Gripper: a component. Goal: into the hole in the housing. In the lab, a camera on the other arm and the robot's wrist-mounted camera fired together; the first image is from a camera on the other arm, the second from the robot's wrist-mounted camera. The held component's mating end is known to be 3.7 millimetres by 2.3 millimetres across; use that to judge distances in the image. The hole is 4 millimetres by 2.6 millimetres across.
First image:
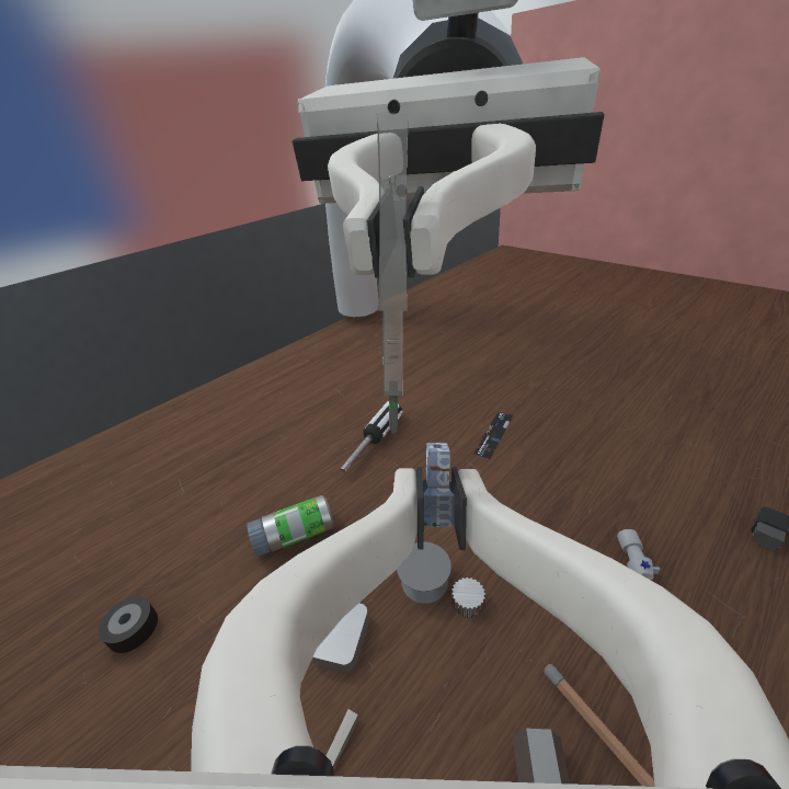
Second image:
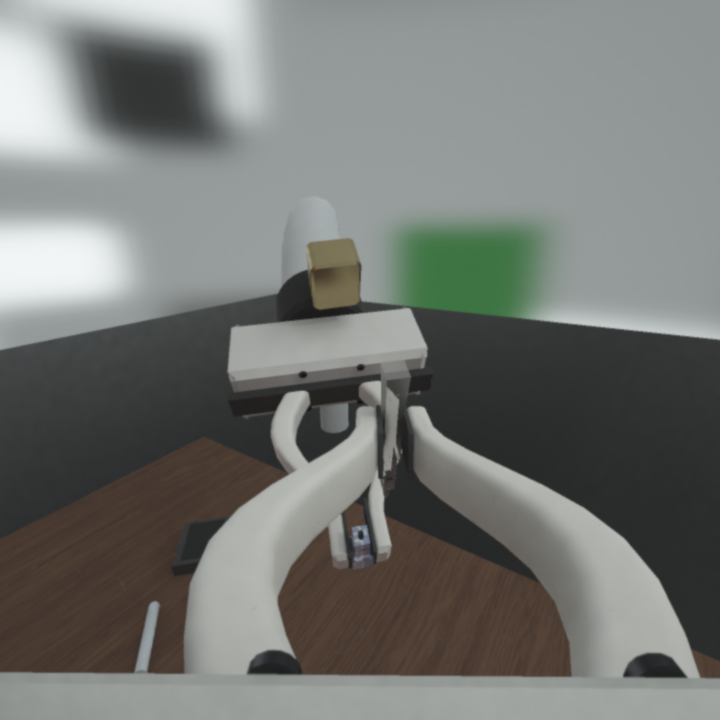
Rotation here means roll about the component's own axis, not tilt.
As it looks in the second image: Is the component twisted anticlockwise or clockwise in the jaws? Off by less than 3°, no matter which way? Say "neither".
Anticlockwise
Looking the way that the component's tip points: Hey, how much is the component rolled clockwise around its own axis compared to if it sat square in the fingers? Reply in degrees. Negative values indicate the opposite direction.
-11
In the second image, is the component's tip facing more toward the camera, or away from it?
Away
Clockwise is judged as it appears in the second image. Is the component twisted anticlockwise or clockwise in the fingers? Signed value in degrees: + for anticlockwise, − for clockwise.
11
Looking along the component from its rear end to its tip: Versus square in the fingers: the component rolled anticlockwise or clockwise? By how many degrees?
11° anticlockwise
